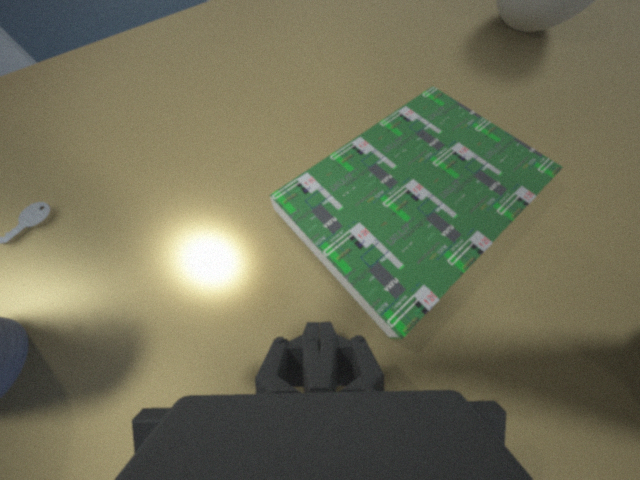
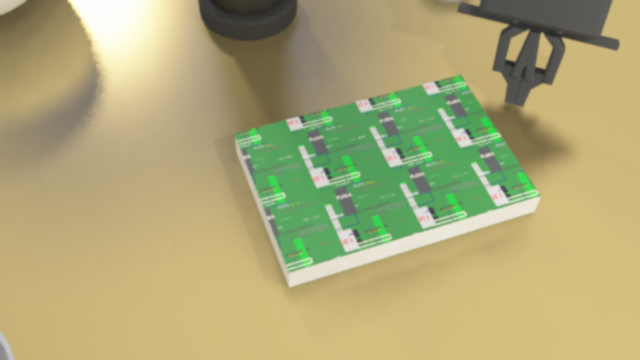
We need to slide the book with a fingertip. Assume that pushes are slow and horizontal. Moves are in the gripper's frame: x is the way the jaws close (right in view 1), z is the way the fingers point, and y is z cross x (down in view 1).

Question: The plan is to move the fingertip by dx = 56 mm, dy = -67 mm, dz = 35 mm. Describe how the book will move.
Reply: It slides along with almost no turn.

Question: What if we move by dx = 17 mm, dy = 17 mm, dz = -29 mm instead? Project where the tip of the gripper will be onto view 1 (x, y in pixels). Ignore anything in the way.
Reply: (353, 397)
